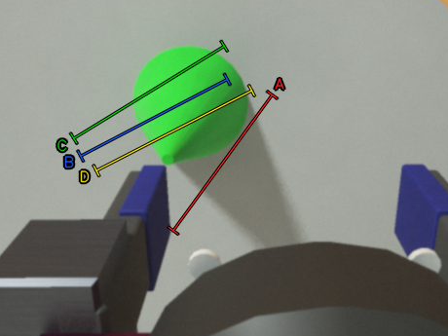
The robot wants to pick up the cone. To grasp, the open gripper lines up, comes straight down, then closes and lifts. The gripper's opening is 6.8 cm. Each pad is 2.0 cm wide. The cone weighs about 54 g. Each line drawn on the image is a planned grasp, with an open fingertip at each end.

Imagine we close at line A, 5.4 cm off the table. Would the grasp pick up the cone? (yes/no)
no
